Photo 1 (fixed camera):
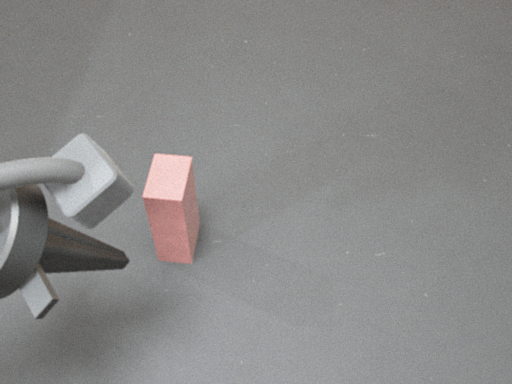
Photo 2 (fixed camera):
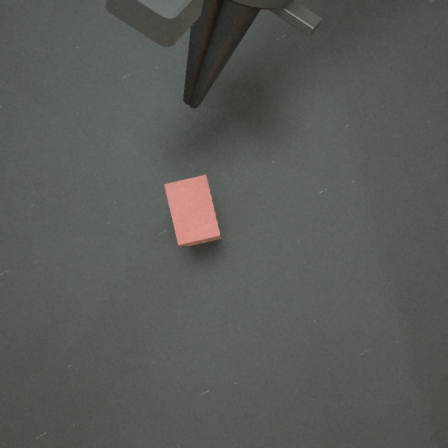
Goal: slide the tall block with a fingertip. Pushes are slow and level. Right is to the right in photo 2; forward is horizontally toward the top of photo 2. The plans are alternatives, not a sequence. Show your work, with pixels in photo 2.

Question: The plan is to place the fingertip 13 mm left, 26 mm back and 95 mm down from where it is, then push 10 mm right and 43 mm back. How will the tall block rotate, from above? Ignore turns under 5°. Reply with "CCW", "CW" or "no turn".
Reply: Center of mass: (196, 215)
Path: (185, 158) to (195, 200)
The line of the push goes through the center of mass.
That leaves almost no lever to turn it.
Answer: no turn

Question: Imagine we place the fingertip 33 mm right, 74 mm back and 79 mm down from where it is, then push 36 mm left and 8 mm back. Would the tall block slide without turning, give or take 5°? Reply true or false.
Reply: Center of mass: (196, 215)
Path: (230, 204) to (194, 213)
Looking along the push, its line passes 5 mm right of the center of mass.
Pushing on the right turns it counterclockwise.
Answer: false
